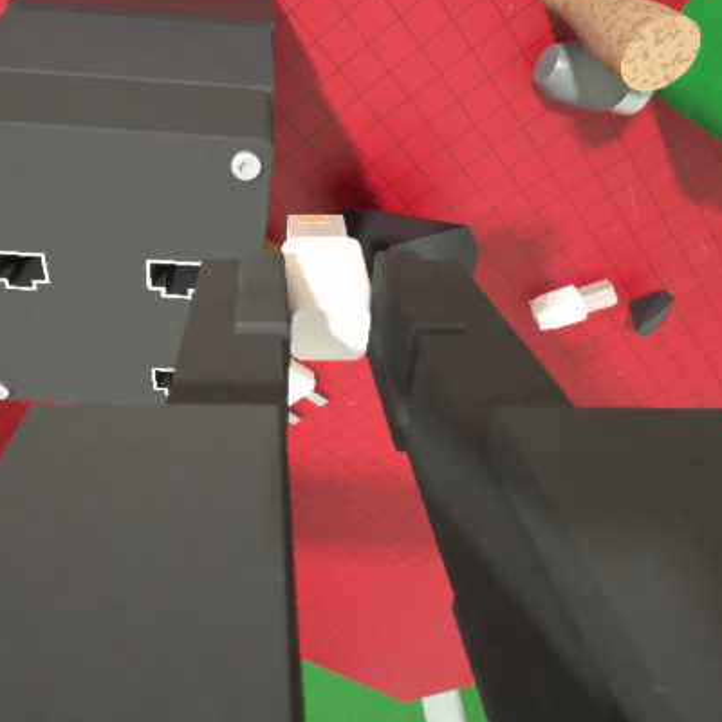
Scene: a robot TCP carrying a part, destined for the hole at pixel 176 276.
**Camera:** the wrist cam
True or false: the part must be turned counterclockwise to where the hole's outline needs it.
False

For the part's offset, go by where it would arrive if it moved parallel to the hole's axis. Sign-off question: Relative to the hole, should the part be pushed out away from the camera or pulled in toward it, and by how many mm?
Out away from the camera, 15.8 mm

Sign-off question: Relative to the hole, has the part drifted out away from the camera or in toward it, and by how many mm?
In toward the camera, 15.8 mm

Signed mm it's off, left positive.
-30.6 mm

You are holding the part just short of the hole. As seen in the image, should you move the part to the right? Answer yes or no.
No

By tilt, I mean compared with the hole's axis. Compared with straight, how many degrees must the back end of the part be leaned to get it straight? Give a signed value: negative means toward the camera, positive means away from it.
+4°

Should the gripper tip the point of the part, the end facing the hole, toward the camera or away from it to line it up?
Toward the camera
